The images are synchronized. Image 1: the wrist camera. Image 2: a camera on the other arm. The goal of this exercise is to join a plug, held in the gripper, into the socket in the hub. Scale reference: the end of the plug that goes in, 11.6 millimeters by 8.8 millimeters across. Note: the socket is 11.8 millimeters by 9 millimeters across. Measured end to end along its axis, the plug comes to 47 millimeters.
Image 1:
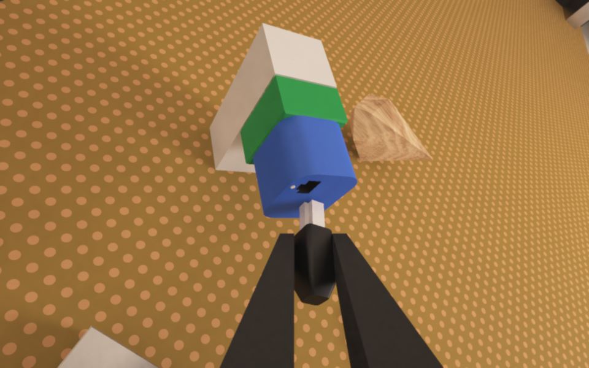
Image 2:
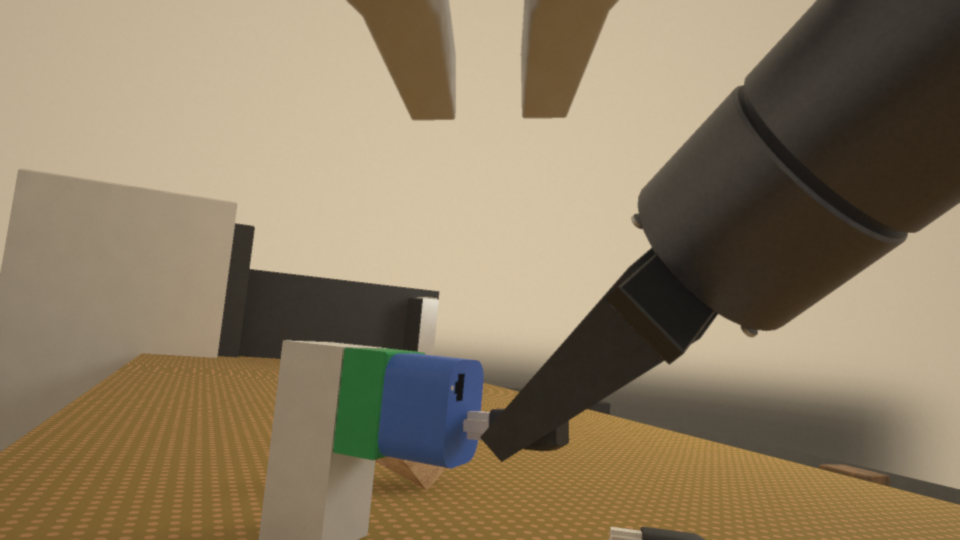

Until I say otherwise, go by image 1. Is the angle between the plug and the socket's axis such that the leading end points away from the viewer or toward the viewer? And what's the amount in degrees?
15° away
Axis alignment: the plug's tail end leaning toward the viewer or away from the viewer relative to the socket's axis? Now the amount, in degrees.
15° toward
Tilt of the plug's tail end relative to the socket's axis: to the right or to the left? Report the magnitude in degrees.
10° left
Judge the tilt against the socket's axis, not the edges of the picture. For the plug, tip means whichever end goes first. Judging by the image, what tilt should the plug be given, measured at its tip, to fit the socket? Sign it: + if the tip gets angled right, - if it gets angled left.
-10°
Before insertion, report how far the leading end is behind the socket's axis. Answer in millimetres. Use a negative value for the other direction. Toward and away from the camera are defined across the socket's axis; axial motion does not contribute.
19.9
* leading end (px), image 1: (311, 207)
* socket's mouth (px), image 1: (308, 187)
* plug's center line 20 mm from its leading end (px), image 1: (312, 242)
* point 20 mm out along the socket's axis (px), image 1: (319, 228)
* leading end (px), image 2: (471, 424)
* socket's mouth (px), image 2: (460, 387)
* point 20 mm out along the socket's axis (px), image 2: (503, 392)
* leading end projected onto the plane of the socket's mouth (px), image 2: (467, 424)
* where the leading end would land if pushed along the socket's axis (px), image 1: (310, 203)
